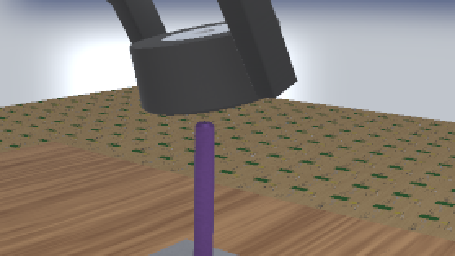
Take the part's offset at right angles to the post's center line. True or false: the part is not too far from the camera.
False

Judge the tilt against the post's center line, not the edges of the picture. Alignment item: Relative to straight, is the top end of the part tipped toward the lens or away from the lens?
The top end is tipped 3° toward the lens.

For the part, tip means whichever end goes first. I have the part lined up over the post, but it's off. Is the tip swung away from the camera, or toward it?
Away from the camera.

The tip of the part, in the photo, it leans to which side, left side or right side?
right

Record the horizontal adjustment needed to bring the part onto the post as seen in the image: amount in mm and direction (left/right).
3.0 mm left

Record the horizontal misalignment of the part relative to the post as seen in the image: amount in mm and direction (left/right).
3.0 mm right
